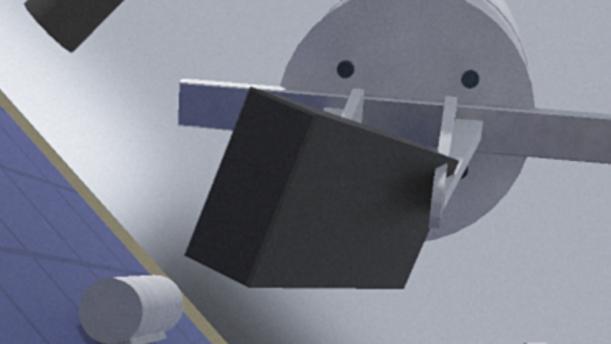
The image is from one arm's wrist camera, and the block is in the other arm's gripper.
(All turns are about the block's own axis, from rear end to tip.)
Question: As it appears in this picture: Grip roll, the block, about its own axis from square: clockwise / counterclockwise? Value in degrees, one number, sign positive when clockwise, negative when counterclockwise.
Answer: 18
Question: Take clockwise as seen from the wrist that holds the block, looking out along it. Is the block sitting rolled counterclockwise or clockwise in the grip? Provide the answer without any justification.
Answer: counterclockwise
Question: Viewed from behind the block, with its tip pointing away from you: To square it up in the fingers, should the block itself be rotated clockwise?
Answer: yes
